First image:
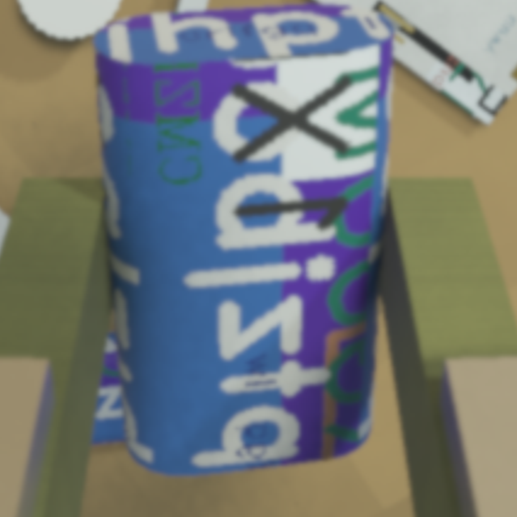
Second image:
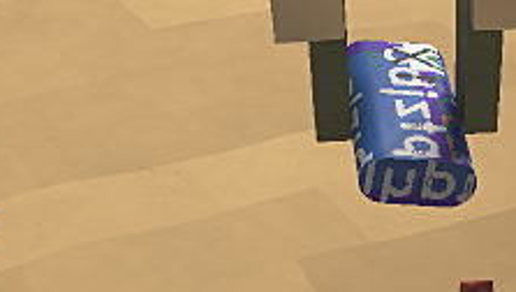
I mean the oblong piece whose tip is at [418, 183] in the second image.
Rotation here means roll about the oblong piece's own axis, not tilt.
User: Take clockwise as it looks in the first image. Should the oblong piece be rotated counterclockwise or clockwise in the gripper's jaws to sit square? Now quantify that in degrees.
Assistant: clockwise, 9 deg
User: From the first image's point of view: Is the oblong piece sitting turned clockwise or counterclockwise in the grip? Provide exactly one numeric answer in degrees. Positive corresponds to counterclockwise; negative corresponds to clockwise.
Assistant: +9
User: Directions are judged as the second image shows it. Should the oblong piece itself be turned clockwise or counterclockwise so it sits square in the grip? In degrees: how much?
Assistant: counterclockwise, 9 deg
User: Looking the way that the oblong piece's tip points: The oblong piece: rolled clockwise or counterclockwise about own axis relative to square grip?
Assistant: counterclockwise
